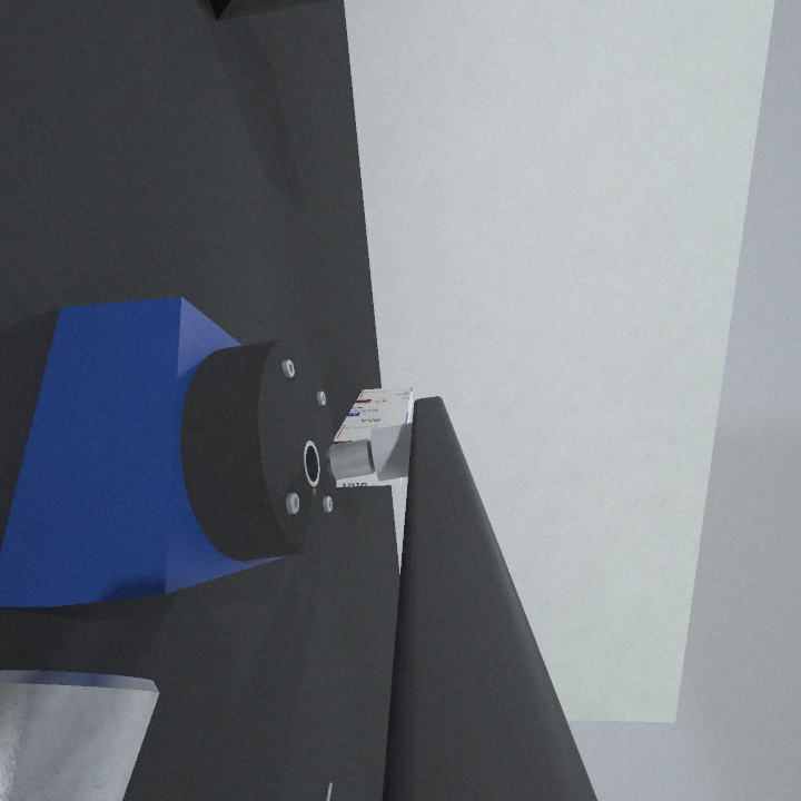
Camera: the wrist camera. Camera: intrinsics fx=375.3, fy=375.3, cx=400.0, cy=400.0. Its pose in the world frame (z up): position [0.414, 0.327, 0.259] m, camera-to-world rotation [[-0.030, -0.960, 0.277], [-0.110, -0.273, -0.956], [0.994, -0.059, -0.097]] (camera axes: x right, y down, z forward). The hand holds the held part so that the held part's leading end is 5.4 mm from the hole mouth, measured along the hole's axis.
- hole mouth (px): (312, 463)
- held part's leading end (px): (329, 463)
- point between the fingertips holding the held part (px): (433, 437)
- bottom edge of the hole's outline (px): (313, 481)
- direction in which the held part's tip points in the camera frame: [-0.98, 0.17, 0.04]
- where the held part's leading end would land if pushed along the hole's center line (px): (311, 465)

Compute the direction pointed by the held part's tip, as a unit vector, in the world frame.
[-0.13, 0.03, -0.99]

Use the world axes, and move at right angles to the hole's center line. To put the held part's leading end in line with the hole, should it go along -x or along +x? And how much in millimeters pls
+x, 0.7 mm

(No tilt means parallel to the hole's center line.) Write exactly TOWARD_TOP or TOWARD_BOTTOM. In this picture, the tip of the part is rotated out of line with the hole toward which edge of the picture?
TOWARD_BOTTOM

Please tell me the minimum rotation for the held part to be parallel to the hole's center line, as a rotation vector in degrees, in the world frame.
[-1, -2, 0]
